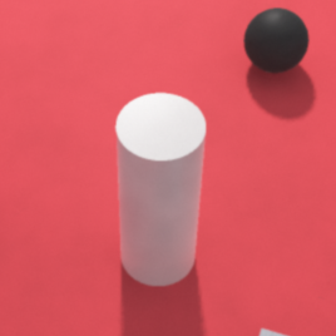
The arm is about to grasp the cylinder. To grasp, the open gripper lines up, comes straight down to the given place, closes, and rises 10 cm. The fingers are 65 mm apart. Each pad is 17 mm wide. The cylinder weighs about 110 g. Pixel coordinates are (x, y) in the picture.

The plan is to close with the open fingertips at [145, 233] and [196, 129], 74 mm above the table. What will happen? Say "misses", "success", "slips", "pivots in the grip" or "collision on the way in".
success
